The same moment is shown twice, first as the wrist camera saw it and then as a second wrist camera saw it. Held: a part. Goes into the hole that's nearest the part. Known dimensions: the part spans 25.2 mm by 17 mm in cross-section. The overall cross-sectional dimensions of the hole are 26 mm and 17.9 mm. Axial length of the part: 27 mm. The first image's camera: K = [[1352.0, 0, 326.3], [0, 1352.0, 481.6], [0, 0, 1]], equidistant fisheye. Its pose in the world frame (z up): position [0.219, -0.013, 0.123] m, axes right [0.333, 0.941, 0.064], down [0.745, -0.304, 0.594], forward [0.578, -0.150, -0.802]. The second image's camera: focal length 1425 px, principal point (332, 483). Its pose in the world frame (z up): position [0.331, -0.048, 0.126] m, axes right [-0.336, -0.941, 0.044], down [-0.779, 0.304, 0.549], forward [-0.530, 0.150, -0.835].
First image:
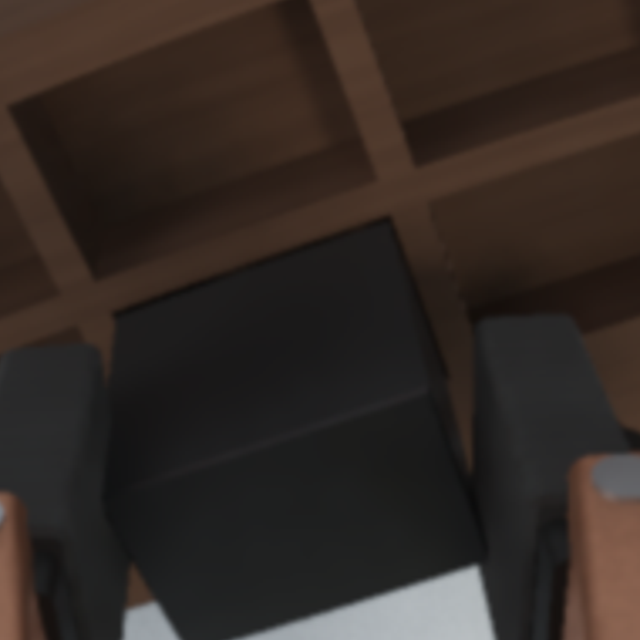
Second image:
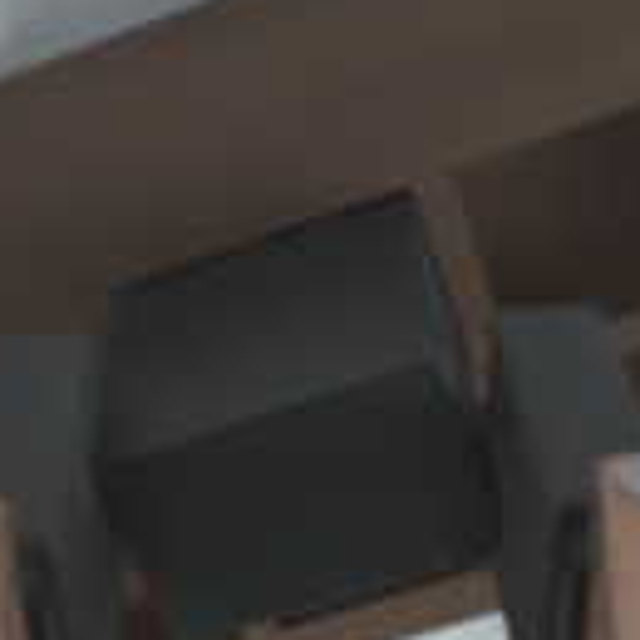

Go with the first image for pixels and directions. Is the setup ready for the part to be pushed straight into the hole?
Yes. It's lined up and straight, so slide it straight in.
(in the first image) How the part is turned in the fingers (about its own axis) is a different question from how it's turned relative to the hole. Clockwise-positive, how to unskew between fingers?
+17°
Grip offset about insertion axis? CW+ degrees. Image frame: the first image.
-17°
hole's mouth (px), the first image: (283, 345)
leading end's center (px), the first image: (283, 346)
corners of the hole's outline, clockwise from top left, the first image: (109, 312), (390, 213), (450, 378), (188, 465)
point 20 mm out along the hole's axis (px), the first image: (293, 477)
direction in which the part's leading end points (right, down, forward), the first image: [-0.07, -0.60, 0.80]
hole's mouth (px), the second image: (296, 330)
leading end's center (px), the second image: (296, 332)
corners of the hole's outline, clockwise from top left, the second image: (110, 290), (410, 184), (474, 368), (194, 461)
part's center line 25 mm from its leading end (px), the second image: (302, 497)
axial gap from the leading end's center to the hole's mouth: 0.02 cm
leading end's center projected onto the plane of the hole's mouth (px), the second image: (296, 331)
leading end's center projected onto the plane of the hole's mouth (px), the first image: (283, 345)
